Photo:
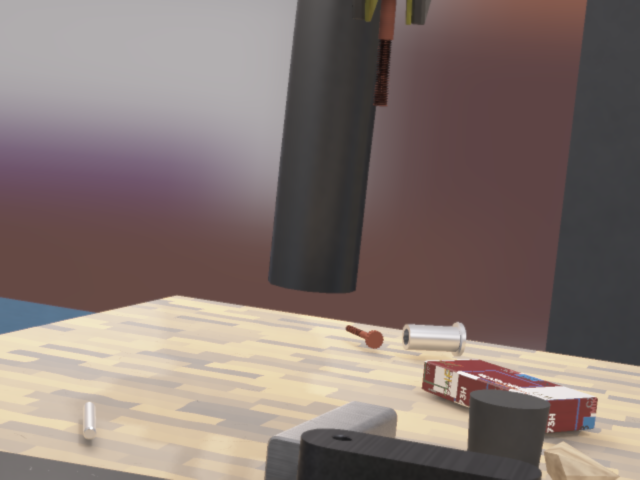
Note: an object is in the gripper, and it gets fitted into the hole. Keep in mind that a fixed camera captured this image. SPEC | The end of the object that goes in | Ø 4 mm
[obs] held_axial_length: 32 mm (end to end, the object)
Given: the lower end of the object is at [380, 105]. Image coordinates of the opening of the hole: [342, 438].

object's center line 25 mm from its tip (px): [388, 8]
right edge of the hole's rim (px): [352, 439]
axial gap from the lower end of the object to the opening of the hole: 87.6 mm
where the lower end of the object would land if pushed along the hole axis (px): [346, 433]
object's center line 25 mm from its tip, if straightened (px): [390, 9]
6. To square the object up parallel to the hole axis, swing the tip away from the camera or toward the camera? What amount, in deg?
toward, 6 deg
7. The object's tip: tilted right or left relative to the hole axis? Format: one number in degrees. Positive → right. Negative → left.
1
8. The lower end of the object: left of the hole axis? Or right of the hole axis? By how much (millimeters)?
right, 0.9 mm
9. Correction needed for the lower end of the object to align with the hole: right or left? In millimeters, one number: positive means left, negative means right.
0.9
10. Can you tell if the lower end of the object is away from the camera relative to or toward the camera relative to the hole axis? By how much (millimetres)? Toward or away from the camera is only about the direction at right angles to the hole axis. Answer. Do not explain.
away, 5.2 mm
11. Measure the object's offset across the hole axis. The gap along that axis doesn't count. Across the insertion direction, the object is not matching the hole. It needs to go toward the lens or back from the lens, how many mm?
Toward the lens, 5.2 mm.
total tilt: 6 deg
